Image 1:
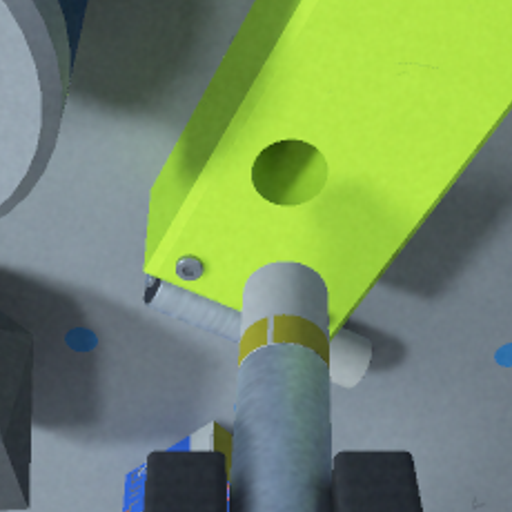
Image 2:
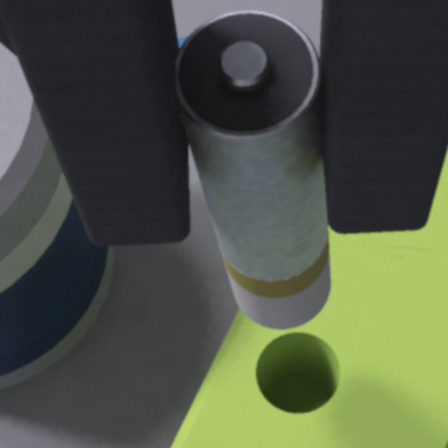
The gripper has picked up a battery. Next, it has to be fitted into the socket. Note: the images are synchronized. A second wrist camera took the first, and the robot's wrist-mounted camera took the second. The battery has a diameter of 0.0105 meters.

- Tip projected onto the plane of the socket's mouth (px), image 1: [276, 164]
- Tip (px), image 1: [285, 293]
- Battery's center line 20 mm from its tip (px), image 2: [269, 208]
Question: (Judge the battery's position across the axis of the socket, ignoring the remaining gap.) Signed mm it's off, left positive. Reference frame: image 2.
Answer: 2 mm
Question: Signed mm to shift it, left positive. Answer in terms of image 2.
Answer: -2 mm
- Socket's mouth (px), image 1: [289, 173]
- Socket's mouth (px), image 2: [298, 372]
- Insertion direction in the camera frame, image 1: [0.00, -0.69, 0.72]
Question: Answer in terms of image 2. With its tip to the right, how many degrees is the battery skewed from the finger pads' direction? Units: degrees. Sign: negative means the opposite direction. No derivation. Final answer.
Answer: 3
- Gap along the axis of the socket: 0.030 m
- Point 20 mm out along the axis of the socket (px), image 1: [296, 255]
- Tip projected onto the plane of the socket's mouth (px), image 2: [282, 361]
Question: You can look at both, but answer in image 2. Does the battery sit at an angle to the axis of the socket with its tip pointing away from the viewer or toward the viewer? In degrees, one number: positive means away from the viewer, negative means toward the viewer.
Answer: 0
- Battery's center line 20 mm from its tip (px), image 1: [282, 406]
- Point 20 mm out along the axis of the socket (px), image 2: [300, 325]
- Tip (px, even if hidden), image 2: [282, 284]
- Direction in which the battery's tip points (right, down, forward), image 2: [0.03, 0.35, 0.93]
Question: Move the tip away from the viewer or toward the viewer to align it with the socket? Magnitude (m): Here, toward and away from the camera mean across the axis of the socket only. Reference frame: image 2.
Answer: 0.001 m toward
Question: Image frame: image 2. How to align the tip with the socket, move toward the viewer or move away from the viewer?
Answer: Toward
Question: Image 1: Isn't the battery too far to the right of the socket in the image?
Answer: No
